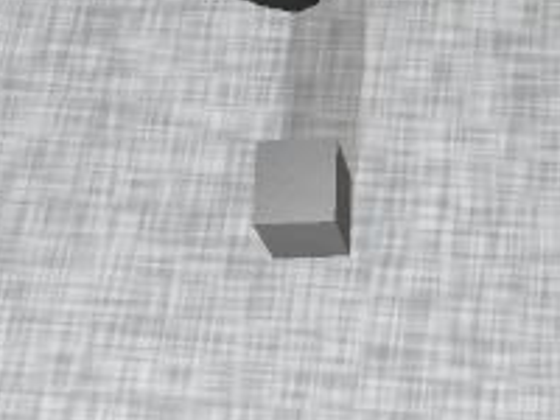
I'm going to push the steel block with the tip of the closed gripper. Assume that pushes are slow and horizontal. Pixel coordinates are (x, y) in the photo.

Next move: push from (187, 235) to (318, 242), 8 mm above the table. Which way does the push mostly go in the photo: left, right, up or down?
right

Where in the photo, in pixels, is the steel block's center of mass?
(304, 200)

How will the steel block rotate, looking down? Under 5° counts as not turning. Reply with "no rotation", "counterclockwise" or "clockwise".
counterclockwise
